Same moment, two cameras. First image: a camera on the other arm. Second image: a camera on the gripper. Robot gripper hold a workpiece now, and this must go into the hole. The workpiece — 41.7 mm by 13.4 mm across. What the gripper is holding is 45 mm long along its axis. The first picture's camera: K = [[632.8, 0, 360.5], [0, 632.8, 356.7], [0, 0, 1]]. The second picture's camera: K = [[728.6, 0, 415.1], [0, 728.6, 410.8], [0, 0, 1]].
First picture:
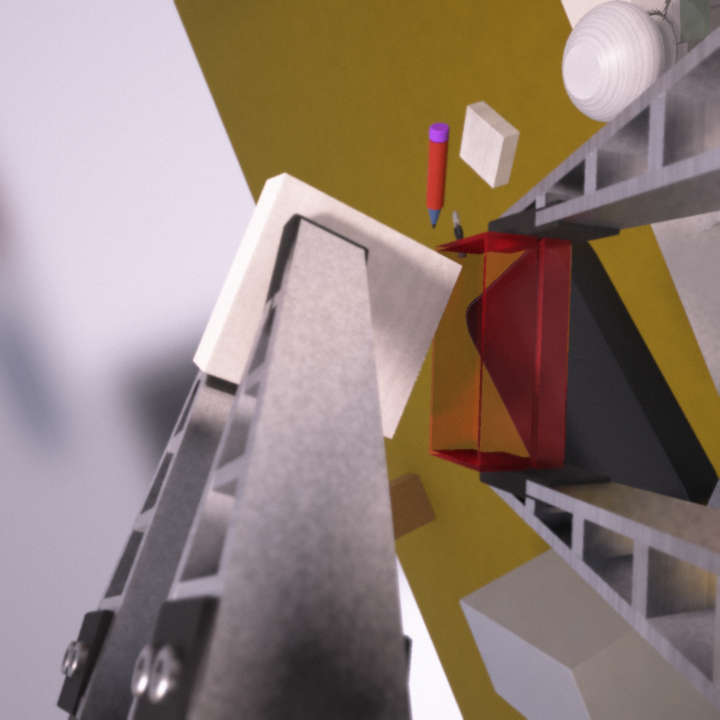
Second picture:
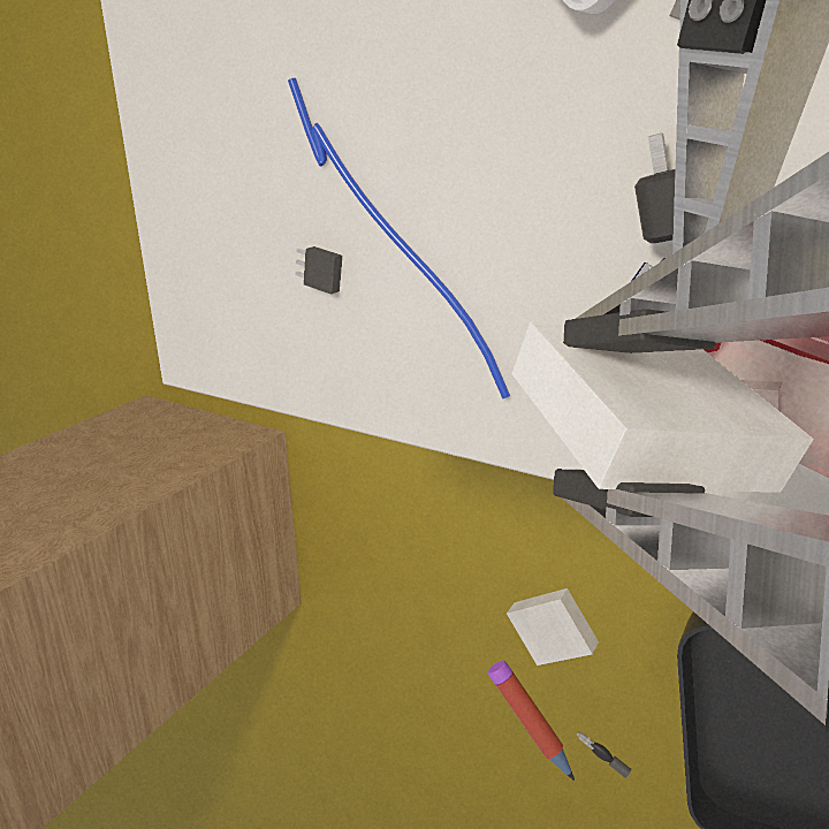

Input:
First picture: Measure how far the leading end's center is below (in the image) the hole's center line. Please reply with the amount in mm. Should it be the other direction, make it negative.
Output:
-0.4

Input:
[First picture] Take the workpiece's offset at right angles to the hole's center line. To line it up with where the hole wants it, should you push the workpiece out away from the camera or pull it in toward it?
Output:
Pull in

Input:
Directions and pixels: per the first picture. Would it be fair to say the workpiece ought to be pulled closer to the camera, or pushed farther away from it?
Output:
pulled

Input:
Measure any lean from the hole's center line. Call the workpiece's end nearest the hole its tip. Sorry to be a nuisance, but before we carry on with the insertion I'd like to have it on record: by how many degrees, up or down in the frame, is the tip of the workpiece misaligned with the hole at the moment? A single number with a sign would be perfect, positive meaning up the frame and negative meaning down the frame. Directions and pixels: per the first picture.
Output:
-19°

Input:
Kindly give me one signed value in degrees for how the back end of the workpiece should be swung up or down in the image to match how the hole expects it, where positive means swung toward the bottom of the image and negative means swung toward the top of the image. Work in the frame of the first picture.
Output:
+19°

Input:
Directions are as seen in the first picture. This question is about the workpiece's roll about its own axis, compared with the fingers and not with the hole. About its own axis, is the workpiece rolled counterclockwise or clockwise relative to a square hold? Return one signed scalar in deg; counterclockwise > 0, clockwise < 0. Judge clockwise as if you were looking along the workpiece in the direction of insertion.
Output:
-31

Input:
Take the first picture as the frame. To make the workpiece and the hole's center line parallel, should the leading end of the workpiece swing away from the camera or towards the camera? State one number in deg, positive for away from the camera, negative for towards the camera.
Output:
-4

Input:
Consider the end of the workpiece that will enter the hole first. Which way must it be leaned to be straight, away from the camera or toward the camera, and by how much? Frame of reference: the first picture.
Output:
Toward the camera, 4°

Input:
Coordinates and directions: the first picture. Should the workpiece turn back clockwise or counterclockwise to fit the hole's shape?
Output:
counterclockwise

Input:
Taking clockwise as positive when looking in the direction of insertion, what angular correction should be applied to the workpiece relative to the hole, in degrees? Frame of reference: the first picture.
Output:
-7°

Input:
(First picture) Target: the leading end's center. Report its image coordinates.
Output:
(413, 348)

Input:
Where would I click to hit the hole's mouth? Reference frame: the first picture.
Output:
(456, 351)

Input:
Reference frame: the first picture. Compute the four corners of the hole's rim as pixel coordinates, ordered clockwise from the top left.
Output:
(437, 250), (484, 237), (477, 465), (431, 450)

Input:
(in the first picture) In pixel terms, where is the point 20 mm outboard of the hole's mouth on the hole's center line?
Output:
(377, 348)

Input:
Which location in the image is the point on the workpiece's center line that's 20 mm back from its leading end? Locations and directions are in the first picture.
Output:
(340, 316)

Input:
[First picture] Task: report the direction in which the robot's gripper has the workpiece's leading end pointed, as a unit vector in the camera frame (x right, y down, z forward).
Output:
[0.84, 0.35, 0.42]

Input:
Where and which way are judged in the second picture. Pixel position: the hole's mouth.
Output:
(760, 390)

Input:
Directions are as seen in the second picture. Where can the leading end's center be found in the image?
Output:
(732, 409)

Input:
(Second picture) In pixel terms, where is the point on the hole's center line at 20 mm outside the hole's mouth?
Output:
(712, 403)

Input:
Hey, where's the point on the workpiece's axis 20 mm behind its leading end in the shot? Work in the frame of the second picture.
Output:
(660, 404)

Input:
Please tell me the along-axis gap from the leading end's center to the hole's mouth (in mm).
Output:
9.3

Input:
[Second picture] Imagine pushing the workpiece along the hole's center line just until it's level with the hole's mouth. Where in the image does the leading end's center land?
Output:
(754, 403)

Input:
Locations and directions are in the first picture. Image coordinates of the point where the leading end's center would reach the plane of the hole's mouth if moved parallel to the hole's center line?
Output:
(448, 349)
